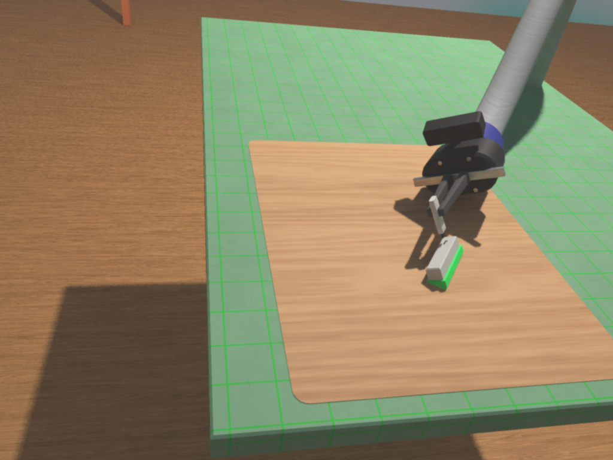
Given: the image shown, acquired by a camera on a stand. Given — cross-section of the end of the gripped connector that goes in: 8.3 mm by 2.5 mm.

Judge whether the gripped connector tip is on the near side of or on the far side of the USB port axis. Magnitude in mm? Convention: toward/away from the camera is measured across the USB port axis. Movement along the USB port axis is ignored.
Can't tell exactly from this view: probably between 2.0 mm to the near side and 8.0 mm to the far side. A closer look or another angle would help.
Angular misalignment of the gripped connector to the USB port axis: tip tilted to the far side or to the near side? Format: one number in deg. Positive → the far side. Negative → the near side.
0.0
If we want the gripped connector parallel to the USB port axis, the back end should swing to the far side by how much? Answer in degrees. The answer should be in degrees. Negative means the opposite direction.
0.0
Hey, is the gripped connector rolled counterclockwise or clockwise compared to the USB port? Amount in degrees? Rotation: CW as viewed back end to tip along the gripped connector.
Can't tell exactly from this view: somewhere between 40.0° clockwise and 18.0° counterclockwise. I'd look again from closer, or from another side.
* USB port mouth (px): (445, 242)
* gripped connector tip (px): (443, 236)
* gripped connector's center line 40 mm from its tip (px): (434, 203)
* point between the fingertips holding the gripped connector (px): (435, 213)
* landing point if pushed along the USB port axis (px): (445, 242)
